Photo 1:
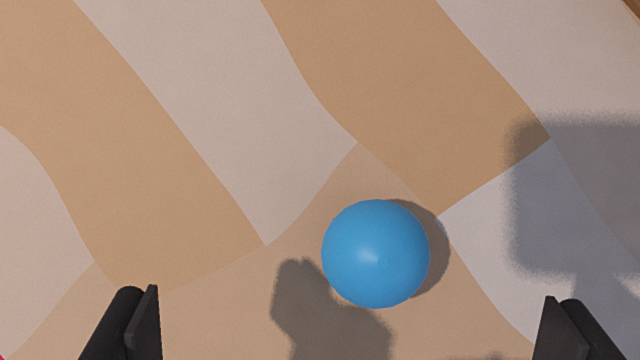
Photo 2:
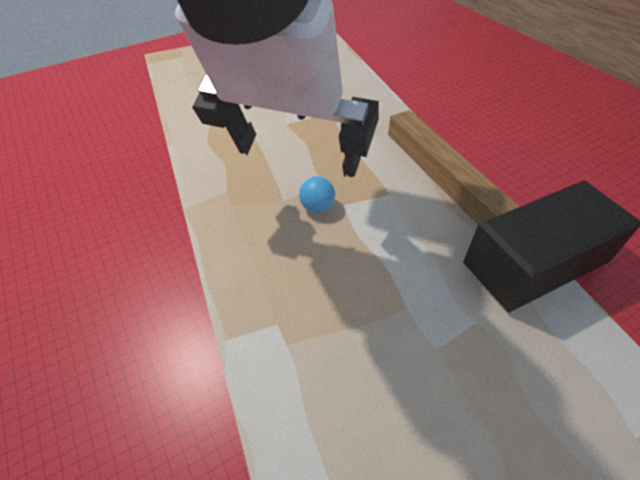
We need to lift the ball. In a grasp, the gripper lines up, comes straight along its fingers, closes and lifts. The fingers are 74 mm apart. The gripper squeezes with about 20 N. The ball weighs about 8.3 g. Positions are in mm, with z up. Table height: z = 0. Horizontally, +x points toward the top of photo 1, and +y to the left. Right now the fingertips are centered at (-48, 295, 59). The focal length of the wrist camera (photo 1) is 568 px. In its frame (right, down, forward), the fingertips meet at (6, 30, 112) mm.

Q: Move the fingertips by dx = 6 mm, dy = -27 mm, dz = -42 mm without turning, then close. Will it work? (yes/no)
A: yes
